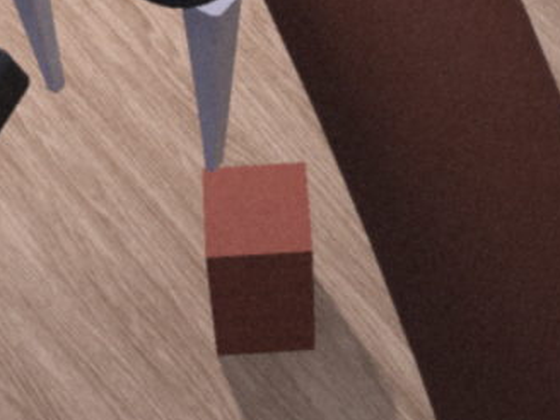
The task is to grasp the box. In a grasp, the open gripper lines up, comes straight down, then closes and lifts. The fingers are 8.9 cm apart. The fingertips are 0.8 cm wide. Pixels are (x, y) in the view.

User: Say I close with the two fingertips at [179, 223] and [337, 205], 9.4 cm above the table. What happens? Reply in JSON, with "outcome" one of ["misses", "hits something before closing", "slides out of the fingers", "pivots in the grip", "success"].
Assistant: {"outcome": "success"}
